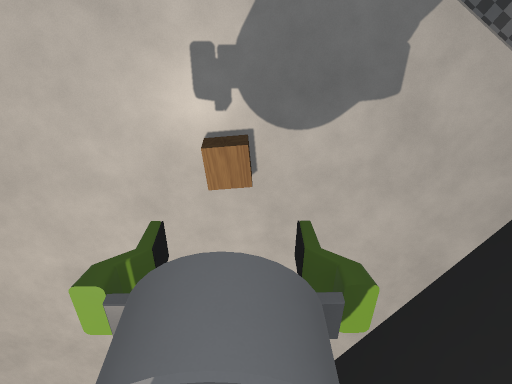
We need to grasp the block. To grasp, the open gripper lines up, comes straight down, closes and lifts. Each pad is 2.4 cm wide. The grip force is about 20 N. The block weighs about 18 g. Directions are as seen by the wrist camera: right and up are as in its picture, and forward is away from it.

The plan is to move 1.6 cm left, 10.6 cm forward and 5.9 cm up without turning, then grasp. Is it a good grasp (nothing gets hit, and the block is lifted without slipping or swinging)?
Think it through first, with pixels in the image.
Open fingertips: (180, 150) and (262, 150)
Their height above the table: 0.9 cm
Way in: clear.
The fingers overlap it by 1.2 cm from their tips.
Width at the pads: 3.8 cm
Once gripped, the pads press on it head-on.
Weight: about 18 g
Center of mass: (228, 162), 1.2 cm horizontally from the middle of where it's gripped
The pads can hold that.
Answer: Yes

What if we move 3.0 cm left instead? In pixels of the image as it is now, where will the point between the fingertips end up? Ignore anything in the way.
(173, 238)

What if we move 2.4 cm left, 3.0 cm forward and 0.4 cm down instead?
(195, 238)
